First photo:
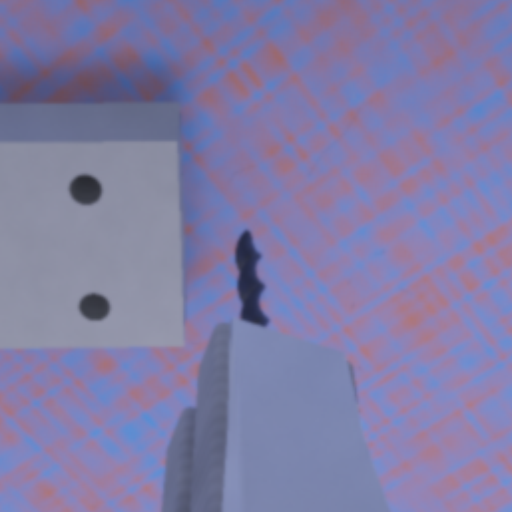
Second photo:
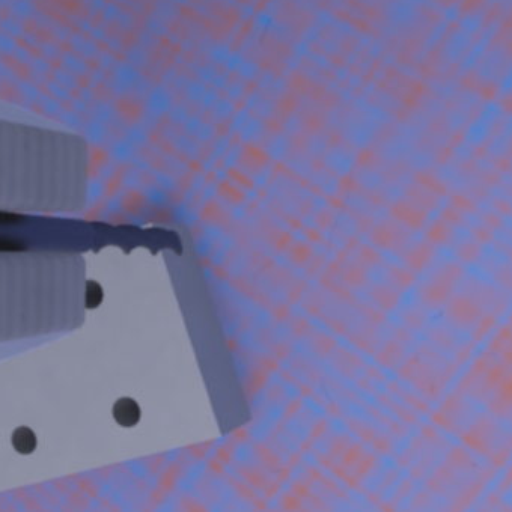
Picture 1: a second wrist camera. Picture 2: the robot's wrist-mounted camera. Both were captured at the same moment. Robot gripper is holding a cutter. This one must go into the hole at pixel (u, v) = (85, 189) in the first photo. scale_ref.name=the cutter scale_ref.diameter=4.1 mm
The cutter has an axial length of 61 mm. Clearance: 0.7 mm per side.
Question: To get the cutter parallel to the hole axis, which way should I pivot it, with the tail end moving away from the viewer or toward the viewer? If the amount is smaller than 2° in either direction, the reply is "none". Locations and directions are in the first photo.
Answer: none
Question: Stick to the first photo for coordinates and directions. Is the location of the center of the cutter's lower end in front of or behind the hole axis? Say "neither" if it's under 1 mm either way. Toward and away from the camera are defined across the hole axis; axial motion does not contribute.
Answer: In front
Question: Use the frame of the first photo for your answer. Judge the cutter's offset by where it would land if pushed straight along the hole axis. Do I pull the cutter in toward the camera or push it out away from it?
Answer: Push it out away from the camera, 4 mm.
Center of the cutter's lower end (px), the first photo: (247, 242)
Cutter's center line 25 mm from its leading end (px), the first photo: (255, 320)
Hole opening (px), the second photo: (89, 294)
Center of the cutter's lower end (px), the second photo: (175, 242)
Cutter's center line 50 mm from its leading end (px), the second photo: (14, 232)
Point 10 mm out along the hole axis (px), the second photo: (64, 297)
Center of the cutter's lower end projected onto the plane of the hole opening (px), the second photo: (222, 242)
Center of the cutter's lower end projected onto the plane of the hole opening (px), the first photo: (245, 183)
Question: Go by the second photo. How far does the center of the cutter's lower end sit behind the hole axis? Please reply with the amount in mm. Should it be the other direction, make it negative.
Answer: -25
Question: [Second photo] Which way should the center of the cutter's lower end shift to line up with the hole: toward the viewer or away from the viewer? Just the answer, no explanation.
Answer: Away
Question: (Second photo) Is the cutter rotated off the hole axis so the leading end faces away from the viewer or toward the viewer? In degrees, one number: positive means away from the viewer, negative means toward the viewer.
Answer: 1
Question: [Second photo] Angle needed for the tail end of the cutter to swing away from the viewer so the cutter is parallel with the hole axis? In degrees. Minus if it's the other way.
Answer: 1
